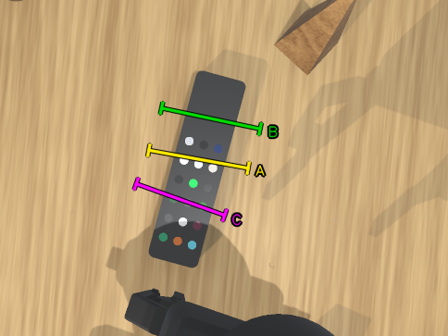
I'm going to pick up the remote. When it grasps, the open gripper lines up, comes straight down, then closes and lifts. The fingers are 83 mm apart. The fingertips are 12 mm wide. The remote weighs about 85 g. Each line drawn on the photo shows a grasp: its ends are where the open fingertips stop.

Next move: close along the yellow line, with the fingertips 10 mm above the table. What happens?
It's held firmly, and lifts cleanly.
